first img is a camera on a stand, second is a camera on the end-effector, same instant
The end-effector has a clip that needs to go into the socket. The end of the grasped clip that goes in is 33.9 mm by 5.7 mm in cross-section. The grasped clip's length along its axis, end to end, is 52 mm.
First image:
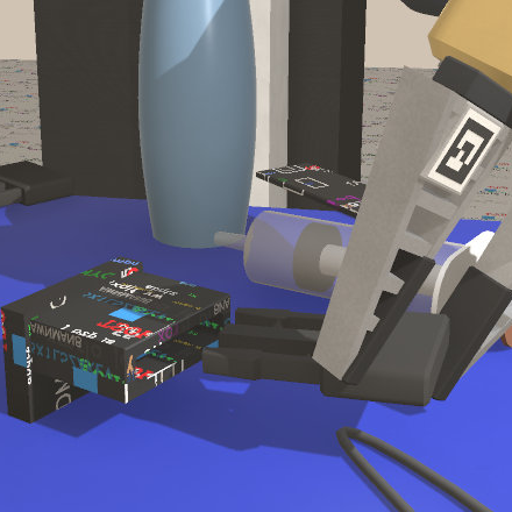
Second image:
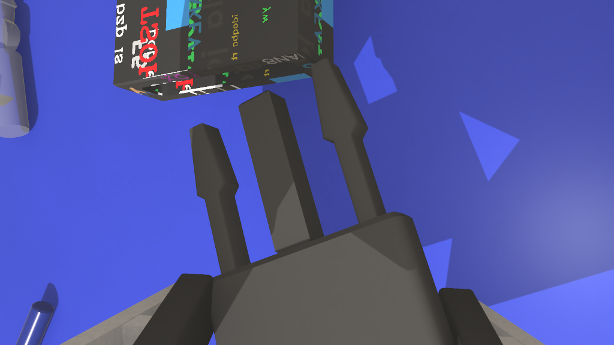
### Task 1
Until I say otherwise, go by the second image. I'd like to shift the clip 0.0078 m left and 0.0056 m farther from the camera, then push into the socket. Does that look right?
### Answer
Not yet. Swing the clip's back end 14° left and 13° farther from the camera, pivoting on its tip. Then make that move, and guide it straight in.
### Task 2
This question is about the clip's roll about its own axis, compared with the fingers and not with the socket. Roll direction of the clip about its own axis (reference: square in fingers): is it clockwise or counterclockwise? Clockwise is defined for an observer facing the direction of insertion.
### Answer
counterclockwise
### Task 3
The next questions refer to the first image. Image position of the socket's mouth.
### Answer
(181, 346)
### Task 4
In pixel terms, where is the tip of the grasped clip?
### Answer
(221, 338)
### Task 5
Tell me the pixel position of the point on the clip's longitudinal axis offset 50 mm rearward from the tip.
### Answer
(431, 357)
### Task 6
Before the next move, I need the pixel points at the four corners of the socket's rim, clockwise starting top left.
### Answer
(135, 357), (223, 311), (223, 336), (135, 385)
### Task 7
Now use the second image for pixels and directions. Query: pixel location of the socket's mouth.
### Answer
(219, 80)
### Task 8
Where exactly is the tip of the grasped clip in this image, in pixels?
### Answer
(261, 100)
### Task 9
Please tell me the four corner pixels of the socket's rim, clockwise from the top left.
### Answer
(138, 88), (290, 61), (309, 72), (163, 96)
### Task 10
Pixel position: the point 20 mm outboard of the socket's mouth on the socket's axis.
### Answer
(217, 184)
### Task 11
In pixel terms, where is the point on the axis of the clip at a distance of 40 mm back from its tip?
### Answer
(320, 319)
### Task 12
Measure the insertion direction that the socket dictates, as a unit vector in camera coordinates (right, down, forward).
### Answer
[0.00, -0.99, 0.12]
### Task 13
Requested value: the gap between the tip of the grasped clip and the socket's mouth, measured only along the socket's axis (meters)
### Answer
0.0050 m
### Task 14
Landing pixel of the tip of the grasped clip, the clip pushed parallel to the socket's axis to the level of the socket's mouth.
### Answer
(261, 73)
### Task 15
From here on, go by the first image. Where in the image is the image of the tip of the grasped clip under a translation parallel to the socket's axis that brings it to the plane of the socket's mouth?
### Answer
(204, 333)
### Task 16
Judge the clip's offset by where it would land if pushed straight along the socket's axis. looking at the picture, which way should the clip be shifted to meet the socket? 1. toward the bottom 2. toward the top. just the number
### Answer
1
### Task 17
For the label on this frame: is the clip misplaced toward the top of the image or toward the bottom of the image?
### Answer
Top
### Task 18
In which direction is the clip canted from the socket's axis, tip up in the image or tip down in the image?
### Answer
down
